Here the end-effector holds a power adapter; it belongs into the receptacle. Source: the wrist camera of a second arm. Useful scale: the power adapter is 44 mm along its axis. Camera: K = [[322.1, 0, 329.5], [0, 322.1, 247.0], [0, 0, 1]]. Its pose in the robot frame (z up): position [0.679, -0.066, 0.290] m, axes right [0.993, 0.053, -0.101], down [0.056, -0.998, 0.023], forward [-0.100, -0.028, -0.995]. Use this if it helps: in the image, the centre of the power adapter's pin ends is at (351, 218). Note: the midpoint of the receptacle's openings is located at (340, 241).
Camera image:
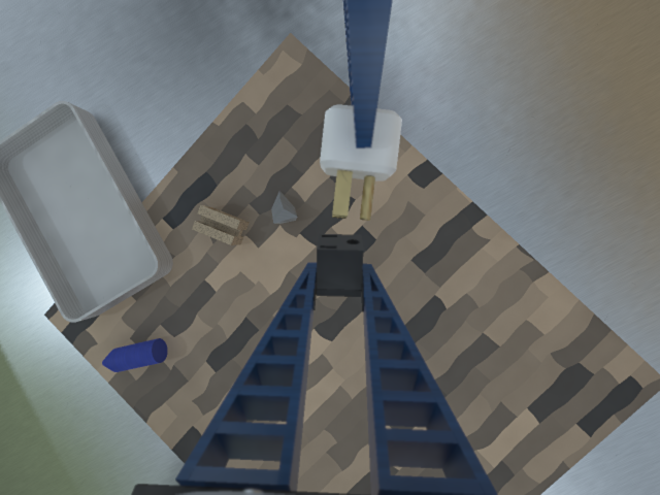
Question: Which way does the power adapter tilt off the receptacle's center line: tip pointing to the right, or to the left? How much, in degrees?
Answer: 5° left
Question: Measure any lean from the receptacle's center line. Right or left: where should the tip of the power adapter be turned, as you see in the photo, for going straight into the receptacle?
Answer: right
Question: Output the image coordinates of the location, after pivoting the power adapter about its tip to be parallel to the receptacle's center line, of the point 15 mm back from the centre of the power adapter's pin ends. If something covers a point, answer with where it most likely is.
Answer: (352, 184)
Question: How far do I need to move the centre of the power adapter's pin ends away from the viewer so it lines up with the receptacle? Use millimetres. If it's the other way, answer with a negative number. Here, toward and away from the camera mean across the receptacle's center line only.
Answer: 3.5
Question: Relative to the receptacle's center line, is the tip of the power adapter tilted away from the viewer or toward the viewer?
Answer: Toward
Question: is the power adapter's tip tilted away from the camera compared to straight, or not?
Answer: no
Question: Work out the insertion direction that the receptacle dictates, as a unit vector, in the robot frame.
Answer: [0.00, -0.92, -0.39]
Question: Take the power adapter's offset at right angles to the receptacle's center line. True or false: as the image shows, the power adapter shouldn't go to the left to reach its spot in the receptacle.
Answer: False
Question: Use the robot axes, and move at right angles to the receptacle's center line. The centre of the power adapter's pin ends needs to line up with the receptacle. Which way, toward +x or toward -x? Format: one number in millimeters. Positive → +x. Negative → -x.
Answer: -4.9
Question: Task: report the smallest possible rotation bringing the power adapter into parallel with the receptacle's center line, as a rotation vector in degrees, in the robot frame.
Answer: [23, -1, 3]
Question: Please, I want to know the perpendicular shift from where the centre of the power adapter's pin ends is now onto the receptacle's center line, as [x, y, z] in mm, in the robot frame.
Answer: [-4.9, 1.2, -3.0]
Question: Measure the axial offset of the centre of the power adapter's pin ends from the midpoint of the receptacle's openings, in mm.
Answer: 12.5
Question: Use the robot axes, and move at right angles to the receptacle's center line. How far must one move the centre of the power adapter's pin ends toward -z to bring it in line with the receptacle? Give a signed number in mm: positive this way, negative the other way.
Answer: 3.0
